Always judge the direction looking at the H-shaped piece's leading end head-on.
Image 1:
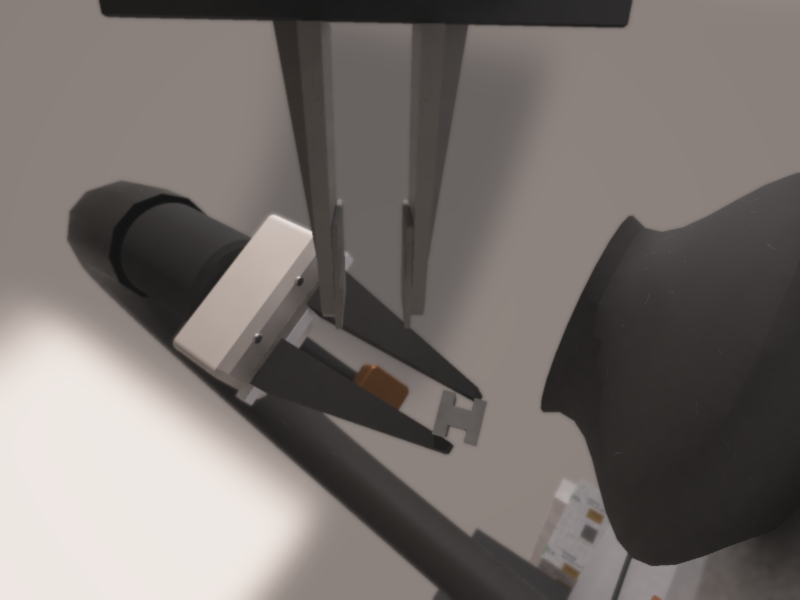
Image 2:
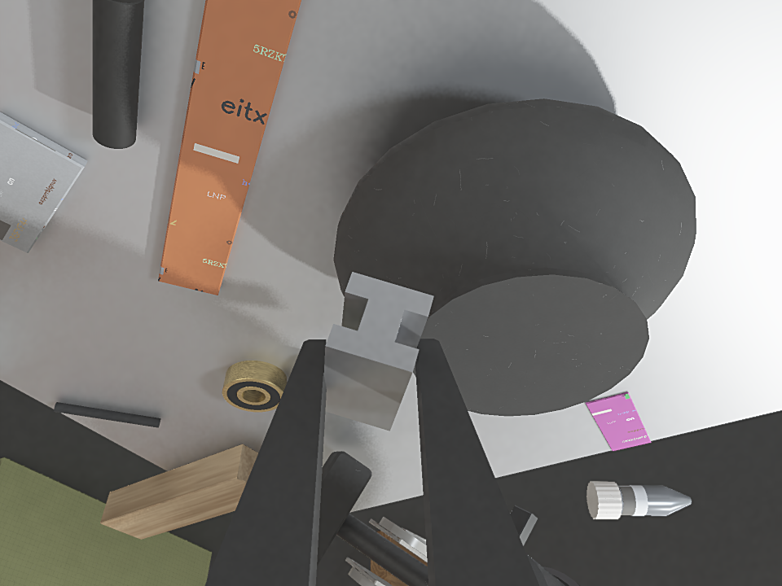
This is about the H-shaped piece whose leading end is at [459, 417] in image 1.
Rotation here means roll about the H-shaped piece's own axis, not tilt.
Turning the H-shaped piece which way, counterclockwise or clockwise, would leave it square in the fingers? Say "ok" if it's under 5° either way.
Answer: clockwise
